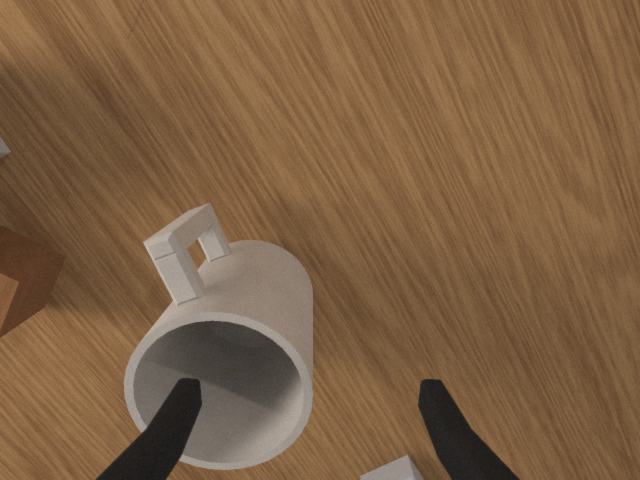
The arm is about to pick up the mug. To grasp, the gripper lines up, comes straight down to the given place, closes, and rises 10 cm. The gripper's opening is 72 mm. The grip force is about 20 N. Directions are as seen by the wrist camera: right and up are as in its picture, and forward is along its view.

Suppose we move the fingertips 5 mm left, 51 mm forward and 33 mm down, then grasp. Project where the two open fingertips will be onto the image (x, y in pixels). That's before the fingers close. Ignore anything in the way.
(224, 422) and (379, 422)

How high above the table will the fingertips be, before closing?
67 mm

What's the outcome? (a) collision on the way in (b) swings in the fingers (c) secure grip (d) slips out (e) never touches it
a
